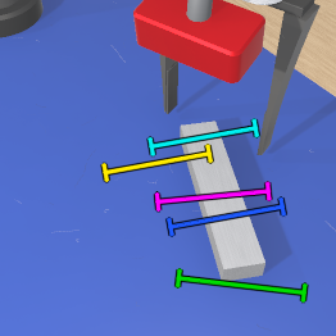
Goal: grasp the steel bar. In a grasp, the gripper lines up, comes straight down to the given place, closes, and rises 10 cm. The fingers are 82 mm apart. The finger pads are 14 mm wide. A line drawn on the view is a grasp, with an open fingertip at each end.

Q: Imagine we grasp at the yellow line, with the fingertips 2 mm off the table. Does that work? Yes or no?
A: No
